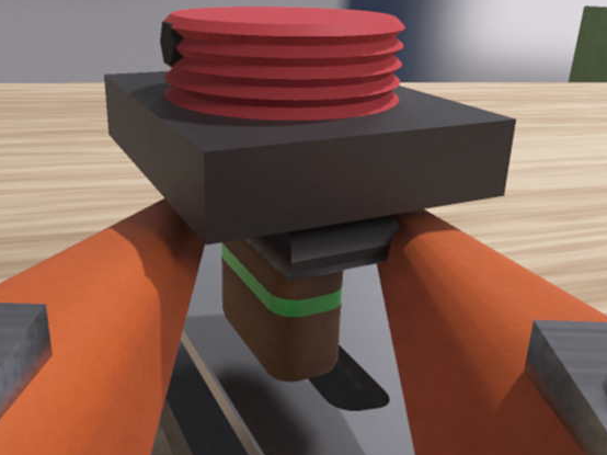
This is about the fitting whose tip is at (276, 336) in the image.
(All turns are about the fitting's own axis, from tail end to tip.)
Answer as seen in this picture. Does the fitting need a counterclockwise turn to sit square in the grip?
No

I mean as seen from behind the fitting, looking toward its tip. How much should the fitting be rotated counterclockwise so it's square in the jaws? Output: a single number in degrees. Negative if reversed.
-27

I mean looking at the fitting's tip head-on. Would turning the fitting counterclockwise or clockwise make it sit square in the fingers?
Counterclockwise

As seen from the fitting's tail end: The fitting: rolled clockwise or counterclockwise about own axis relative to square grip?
Counterclockwise
